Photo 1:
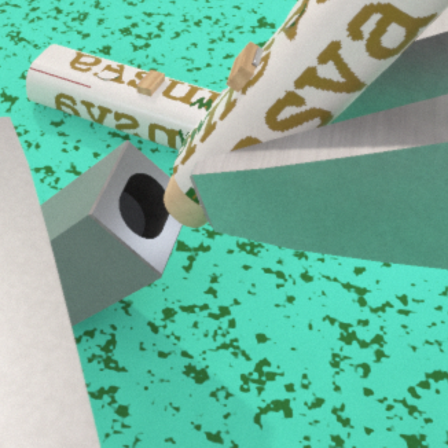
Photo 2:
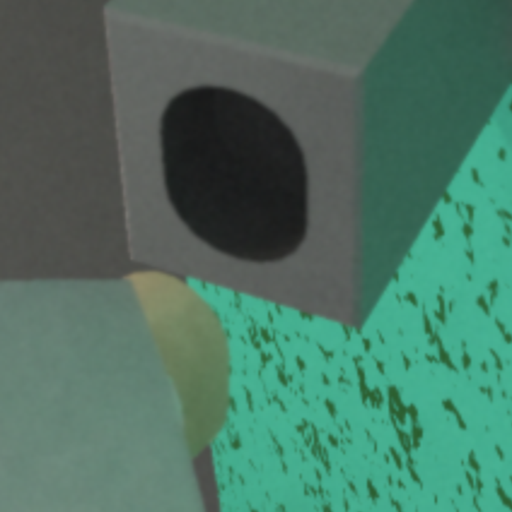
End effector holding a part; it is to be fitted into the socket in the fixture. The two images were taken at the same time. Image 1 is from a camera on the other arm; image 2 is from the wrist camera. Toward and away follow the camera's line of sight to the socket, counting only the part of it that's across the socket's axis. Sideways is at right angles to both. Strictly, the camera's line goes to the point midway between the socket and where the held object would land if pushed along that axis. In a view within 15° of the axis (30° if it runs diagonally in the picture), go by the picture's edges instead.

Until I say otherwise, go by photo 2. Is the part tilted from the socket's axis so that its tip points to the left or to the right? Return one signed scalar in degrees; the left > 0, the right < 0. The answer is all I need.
-12

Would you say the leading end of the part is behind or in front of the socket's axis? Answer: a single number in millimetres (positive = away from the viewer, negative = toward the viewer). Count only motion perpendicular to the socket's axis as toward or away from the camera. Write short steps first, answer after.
Photo 2: tip at (175, 353), socket at (233, 177)
Photo 1: tip at (187, 200), socket at (145, 205)
Let g be the gap along the axis, d the offset away from photo 2's camera, and s the offset to the right in photo 2
s ≈ 3.3 mm
In photo 2 it looks 10.1 mm out along the axis: 0.73 g + 0.68 d - 0.01 s = 10.1
In photo 1 it looks 6.0 mm out along the axis: 0.74 g - 0.67 d - 0.07 s = 6.0
Solving: g = 11.1 mm, d = 3.0 mm
=> 3.0
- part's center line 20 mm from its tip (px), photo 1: (261, 121)
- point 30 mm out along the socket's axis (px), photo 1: (271, 123)
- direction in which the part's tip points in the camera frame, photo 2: [0.63, -0.47, 0.62]
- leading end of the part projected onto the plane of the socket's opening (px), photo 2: (259, 235)
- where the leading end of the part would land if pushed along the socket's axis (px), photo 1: (144, 227)

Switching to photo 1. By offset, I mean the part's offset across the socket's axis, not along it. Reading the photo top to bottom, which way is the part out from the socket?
Toward the bottom

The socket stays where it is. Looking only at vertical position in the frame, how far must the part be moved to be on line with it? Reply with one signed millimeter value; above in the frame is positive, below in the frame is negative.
+3.1 mm

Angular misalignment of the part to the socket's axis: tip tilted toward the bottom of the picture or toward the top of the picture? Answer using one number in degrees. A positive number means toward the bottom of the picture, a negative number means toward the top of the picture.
12
